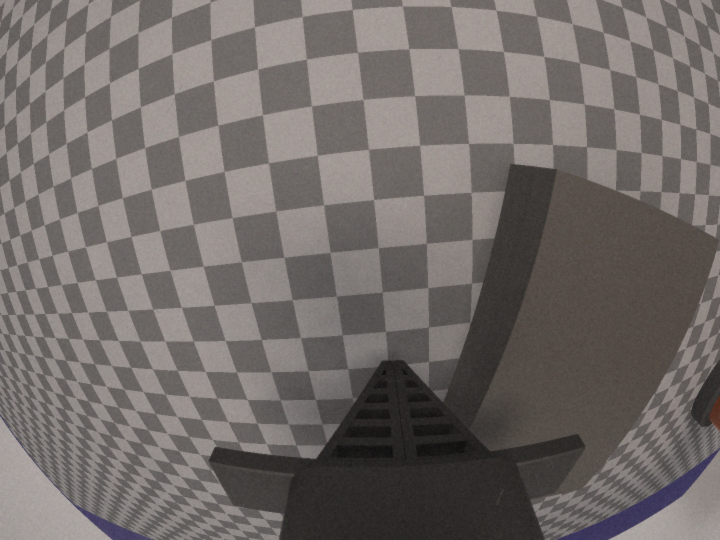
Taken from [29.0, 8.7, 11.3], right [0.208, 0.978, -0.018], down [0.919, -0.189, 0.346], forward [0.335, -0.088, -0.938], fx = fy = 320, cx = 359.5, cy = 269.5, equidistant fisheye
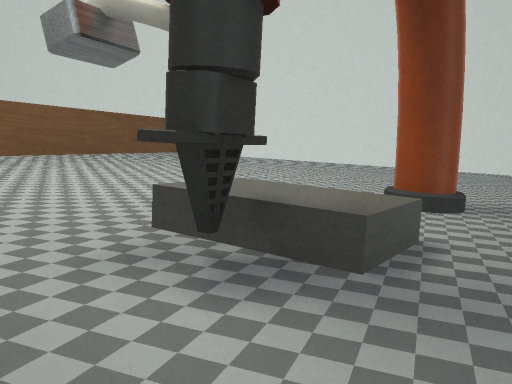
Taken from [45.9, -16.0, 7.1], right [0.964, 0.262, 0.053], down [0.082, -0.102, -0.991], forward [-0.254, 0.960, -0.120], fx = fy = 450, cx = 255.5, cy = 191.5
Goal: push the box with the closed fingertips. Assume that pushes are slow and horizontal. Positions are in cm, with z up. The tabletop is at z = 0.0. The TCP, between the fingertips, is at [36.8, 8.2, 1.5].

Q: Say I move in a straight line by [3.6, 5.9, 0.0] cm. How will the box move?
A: It slides, and turns counterclockwise by about 15° (seen from above).

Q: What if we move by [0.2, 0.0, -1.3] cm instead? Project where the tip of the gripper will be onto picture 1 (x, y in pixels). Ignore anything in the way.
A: [390, 354]

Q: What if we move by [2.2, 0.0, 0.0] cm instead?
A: [400, 407]

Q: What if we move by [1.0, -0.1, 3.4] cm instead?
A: [399, 456]

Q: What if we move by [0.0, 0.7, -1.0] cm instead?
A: [406, 351]
